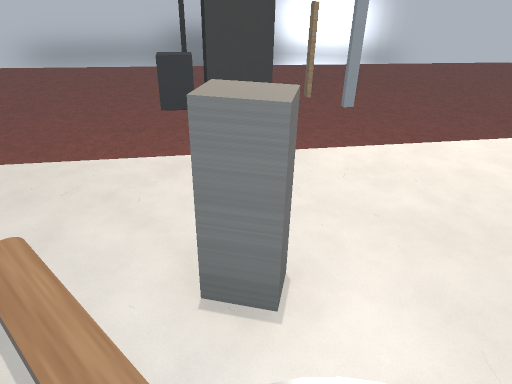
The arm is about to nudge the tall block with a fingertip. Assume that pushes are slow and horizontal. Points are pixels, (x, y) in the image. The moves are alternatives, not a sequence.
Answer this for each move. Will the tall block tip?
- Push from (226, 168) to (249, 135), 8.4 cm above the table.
Yes.
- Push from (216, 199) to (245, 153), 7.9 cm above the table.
Yes.
